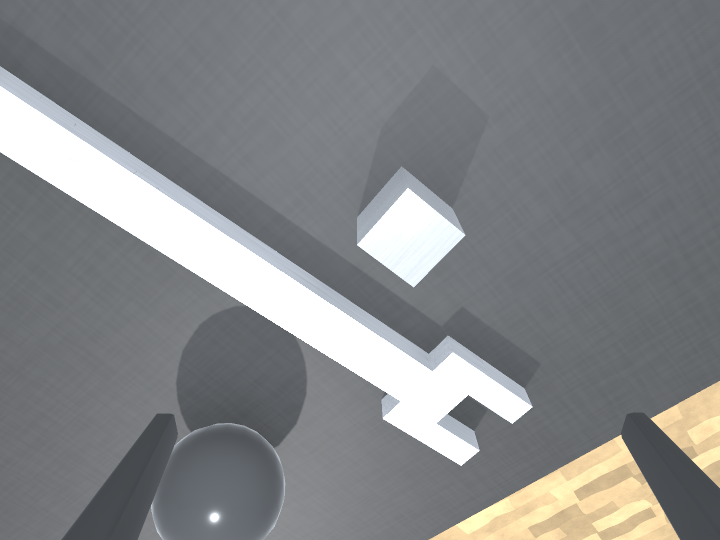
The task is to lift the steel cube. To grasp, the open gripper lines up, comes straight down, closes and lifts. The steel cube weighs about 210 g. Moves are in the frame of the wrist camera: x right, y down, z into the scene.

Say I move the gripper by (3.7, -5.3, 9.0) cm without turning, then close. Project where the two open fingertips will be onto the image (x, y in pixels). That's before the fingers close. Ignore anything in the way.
(346, 228) and (598, 228)

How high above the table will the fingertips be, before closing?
1.7 cm

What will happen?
It's held firmly, and lifts cleanly.
